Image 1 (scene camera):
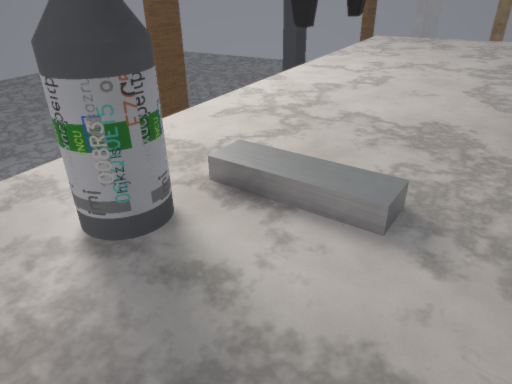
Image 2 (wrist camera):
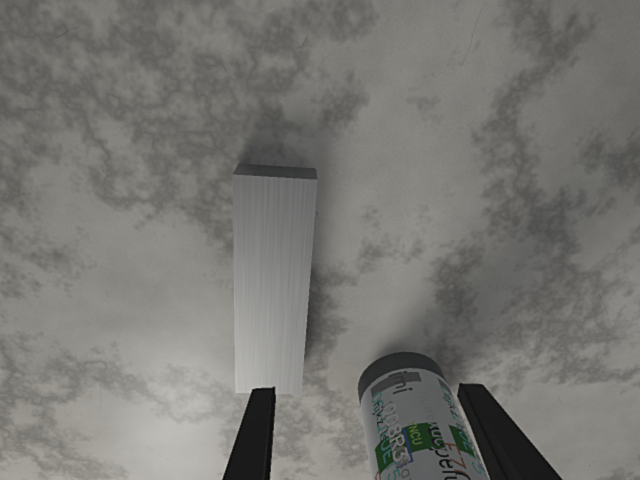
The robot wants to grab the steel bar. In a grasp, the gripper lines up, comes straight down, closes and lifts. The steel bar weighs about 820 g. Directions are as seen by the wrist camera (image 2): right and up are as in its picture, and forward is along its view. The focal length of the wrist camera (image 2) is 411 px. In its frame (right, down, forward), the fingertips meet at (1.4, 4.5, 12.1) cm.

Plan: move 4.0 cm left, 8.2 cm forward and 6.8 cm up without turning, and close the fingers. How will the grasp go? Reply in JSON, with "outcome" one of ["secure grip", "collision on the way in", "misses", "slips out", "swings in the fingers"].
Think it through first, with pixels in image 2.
Open fingertips: (212, 191) and (322, 191)
Their height above the table: 1.0 cm
Way in: clear.
The fingers overlap it by 1.0 cm from their tips.
Width at the pads: 3.8 cm
Once gripped, the pads press on it head-on.
Weight: about 820 g
Center of mass: (272, 289), 5.6 cm horizontally from the middle of where it's gripped
That's more twist than the pads can resist.
Answer: {"outcome": "swings in the fingers"}
